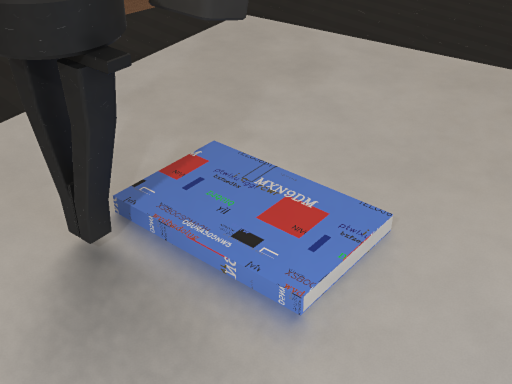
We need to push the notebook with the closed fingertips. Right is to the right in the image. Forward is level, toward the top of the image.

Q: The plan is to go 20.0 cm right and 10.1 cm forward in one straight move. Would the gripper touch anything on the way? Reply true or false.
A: true
